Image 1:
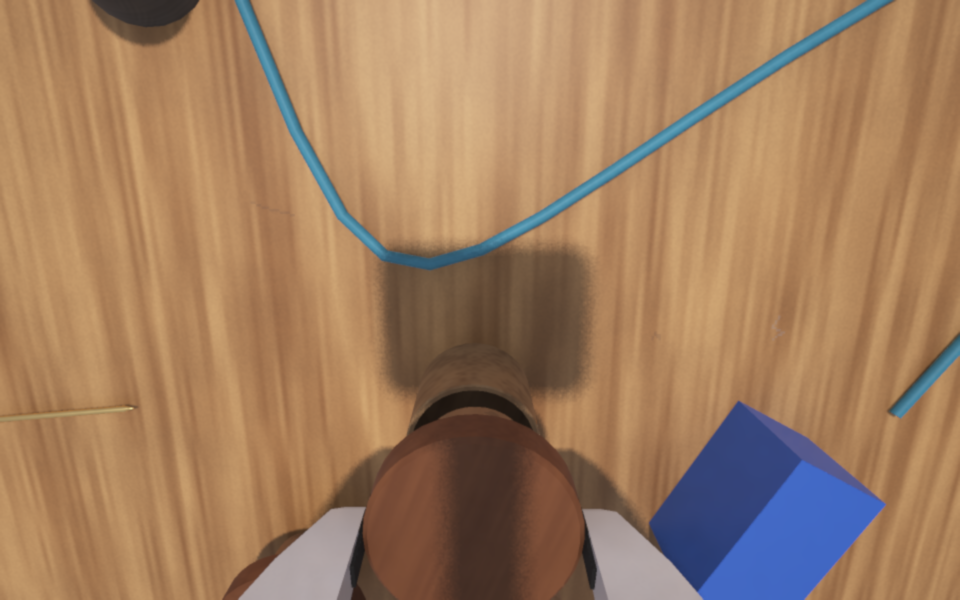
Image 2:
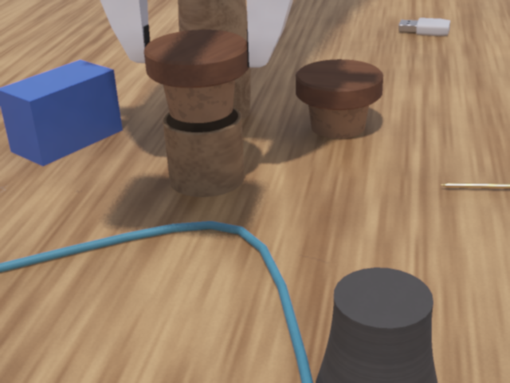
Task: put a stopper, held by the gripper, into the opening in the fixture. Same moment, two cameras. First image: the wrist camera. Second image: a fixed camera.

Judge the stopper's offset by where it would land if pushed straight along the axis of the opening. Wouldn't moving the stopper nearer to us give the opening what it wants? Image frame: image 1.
Yes
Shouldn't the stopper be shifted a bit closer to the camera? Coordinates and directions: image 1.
Yes
